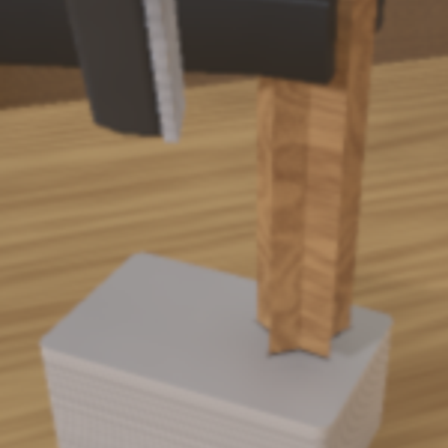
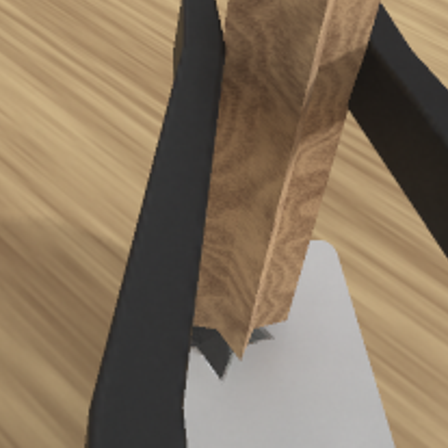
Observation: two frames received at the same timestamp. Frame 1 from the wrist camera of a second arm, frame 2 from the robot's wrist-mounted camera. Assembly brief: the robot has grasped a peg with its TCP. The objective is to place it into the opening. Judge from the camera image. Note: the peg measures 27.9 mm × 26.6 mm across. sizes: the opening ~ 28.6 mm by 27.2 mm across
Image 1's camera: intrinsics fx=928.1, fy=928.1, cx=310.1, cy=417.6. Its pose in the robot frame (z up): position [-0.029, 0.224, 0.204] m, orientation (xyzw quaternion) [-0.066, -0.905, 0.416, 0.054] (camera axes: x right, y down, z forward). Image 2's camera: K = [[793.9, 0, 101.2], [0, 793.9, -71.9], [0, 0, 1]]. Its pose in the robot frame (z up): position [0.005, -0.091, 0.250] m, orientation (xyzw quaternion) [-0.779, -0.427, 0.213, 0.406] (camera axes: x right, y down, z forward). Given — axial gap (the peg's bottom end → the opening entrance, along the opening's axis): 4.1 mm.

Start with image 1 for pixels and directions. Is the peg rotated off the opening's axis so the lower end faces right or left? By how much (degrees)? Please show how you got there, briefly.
Lower end at (302, 331)
50 mm back along its center line: (308, 174)
If it were straight, that would be at (309, 174)
The difference has a component of 0.2 px left
At about 3.84 px/mm, that's 0.2 / 3.84 = 0.1 mm
Its top leans asin(0.1 / 50) = 0° that way
Answer: 0°
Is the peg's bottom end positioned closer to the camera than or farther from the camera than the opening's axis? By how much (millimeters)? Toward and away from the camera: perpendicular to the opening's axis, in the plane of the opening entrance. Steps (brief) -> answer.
Image 1: lower end at (302, 331), opening at (302, 333)
Image 2: lower end at (231, 304), opening at (212, 320)
Let g be the gap along the axis, d the offset away from image 1's camera, and s the offset to the right in image 1
s ≈ 0.0 mm
In image 1 it looks 0.4 mm out along the axis: 0.82 g + 0.58 d = 0.4
In image 2 it looks 4.8 mm out along the axis: 0.49 g - 0.55 d + 0.68 s = 4.8
Solving: g = 4.1 mm, d = -5.1 mm
Answer: 5.1 mm closer
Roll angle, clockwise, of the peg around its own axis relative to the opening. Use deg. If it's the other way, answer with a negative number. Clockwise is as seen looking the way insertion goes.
0
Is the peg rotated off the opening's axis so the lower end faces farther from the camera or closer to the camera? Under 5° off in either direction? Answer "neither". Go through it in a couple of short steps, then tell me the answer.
If it were straight, the peg would be seen about 55° from end-on
It's seen about 55° from end-on
Its top leans 55 - 55 = 0°
Answer: neither
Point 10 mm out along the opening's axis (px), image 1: (303, 305)
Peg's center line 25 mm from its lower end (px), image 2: (242, 250)
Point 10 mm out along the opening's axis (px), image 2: (216, 299)
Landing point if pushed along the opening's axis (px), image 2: (229, 313)
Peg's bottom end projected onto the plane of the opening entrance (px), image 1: (301, 343)
